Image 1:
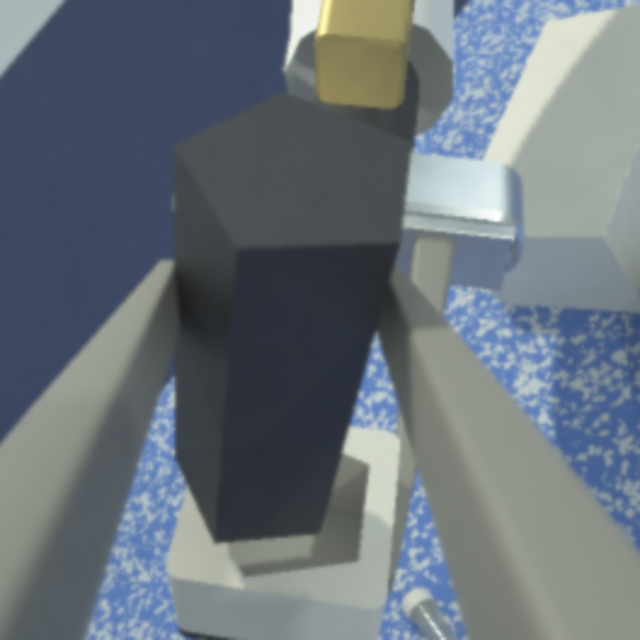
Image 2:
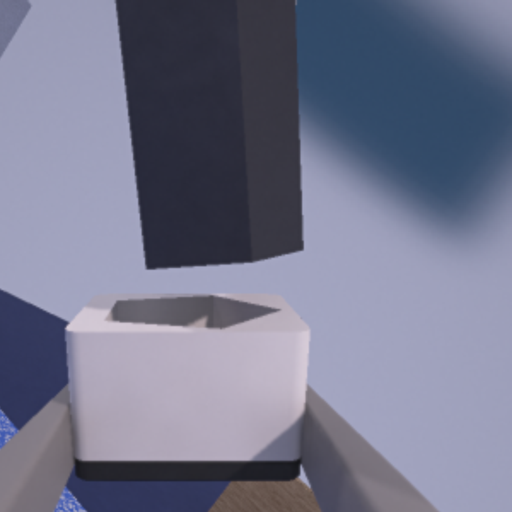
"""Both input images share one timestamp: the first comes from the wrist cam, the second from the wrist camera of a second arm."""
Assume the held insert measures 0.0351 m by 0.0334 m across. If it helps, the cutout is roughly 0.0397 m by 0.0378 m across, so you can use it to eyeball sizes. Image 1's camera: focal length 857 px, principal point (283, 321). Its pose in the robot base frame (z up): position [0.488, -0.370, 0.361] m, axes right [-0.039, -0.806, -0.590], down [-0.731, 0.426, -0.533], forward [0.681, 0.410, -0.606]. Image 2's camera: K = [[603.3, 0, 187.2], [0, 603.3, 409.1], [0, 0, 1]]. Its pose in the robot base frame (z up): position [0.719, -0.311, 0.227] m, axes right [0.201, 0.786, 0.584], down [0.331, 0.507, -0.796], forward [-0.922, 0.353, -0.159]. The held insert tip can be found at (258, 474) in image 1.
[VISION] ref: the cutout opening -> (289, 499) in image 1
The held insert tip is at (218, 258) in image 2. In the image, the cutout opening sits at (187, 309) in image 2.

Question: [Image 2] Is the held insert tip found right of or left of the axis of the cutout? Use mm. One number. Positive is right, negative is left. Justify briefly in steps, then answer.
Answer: Tip at (218, 258), cutout at (187, 309)
Gap along the axis ≈ 10.9 mm
Pushed straight in, it lands at (217, 308)
Its miss has a component of 29.6 px right
Scale that way ≈ 4.52 px/mm
Offset = 29.6 / 4.52 = 6.5 mm
Answer: 6.5
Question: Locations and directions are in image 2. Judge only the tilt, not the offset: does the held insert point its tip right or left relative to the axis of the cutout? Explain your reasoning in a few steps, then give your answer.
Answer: Tip at (218, 258)
30 mm back along its center line: (206, 105)
If it were straight, that would be at (220, 104)
The difference has a component of 14.2 px left
At about 5.0 px/mm, that's 14.2 / 5.0 = 2.8 mm
Its tail end leans asin(2.8 / 30) = 5° that way, so its tip points right
Answer: right
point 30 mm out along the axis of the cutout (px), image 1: (291, 419)
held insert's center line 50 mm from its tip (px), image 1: (280, 322)
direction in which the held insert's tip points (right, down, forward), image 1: [-0.10, 0.65, 0.76]
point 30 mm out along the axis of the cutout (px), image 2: (187, 162)
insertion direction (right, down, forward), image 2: [0.00, 0.94, 0.34]
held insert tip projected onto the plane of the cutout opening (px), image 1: (259, 501)
